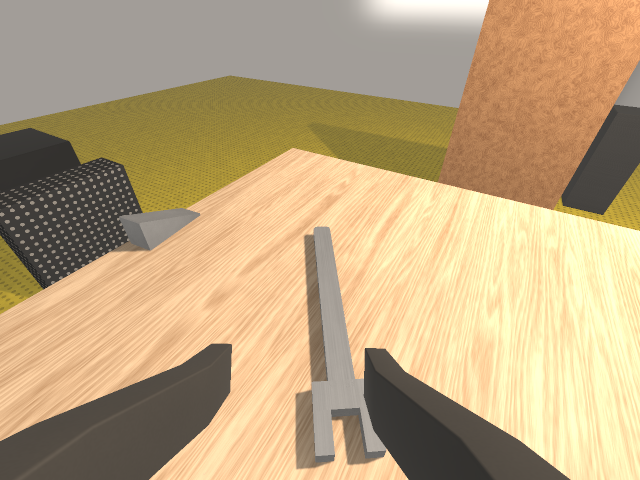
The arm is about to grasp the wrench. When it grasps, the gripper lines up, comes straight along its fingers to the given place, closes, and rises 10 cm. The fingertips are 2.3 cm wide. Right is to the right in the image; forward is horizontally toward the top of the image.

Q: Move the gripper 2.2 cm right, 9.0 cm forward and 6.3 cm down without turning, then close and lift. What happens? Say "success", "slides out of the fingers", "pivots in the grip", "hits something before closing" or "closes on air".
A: slides out of the fingers

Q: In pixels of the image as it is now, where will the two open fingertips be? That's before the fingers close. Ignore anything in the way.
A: (295, 306) and (370, 308)
